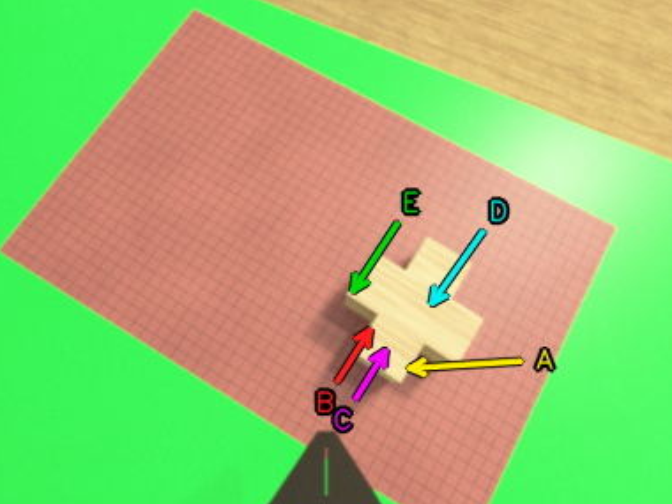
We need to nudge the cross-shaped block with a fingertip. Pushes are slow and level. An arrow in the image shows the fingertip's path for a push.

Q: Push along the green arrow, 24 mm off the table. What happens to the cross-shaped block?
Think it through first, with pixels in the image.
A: The push goes from (397, 223) to (353, 290).
In the image, it goes mostly down.
The center of mass is at (408, 311).
The push's line passes left of the center of mass.
Pushing down, left of the center of mass, turns it counterclockwise.
Answer: It slides, and turns counterclockwise by about 40° (seen from above).
